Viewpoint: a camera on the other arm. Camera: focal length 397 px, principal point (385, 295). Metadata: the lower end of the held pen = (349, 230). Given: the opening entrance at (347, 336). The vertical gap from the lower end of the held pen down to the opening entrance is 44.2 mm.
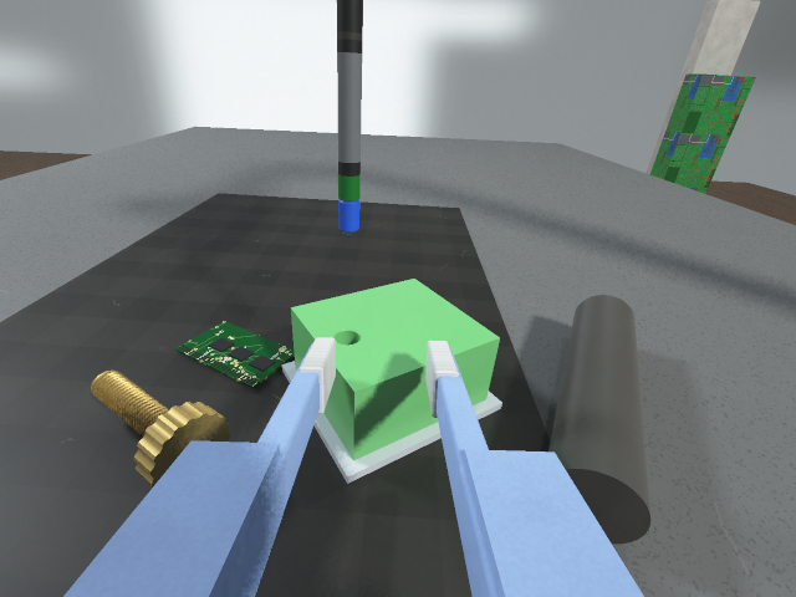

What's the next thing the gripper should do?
It's lined up and straight, so slide it straight in.

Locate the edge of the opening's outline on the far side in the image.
(347, 329)

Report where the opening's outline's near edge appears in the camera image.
(347, 344)

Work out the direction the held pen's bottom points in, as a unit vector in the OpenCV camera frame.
[-0.05, 0.88, 0.48]

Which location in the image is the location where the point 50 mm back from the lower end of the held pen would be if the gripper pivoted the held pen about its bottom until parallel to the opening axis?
(349, 65)

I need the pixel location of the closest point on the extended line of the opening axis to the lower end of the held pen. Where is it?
(347, 231)

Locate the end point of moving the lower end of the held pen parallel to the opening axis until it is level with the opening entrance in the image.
(348, 335)
